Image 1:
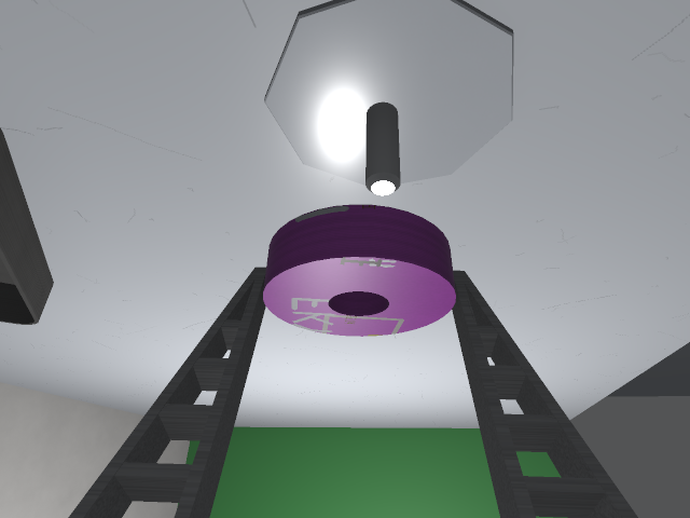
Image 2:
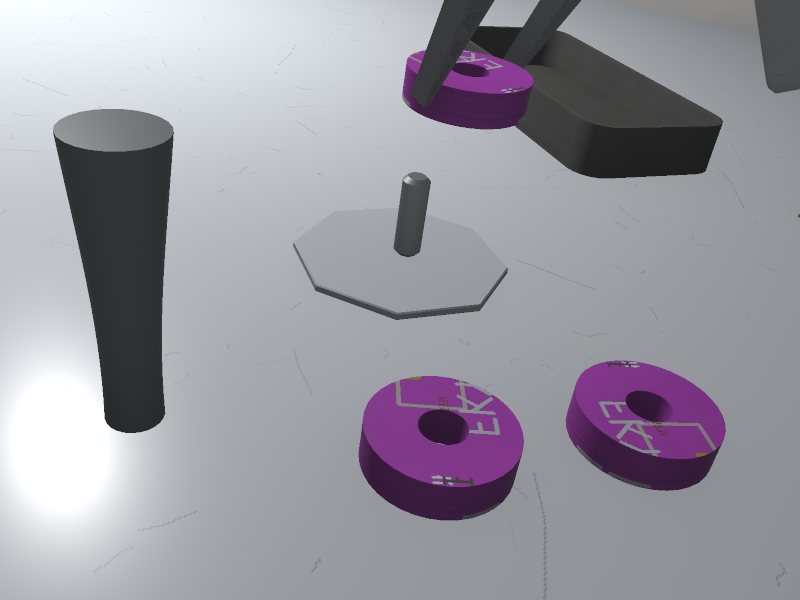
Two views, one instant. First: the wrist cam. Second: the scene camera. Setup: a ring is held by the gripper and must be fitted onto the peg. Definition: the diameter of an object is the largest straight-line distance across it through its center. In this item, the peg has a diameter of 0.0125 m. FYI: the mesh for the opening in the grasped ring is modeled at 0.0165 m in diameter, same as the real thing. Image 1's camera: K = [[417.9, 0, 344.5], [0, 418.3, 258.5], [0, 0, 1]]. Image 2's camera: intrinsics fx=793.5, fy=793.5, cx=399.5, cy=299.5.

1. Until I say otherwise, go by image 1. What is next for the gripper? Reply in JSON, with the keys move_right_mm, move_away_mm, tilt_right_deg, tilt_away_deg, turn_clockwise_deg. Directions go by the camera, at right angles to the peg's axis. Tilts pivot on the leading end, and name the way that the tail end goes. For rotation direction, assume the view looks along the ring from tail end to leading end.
{"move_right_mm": 7.6, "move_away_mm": 12.4, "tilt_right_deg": -1, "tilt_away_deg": 1, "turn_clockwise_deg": 0}
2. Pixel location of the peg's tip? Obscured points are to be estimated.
(383, 188)
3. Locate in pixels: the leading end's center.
(358, 258)
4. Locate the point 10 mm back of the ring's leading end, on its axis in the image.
(358, 289)
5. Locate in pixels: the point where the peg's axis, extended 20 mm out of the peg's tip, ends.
(383, 236)
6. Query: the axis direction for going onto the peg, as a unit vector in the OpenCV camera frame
[0.03, -0.88, 0.48]
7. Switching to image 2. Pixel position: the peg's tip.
(417, 176)
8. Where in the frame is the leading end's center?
(463, 104)
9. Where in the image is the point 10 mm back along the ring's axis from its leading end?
(468, 80)
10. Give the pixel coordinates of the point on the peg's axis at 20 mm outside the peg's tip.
(423, 132)
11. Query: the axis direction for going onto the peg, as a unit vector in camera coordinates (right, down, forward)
[-0.12, 0.84, 0.53]
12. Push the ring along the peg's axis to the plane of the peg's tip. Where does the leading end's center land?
(450, 182)
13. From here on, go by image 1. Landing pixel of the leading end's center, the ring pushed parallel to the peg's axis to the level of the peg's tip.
(360, 164)
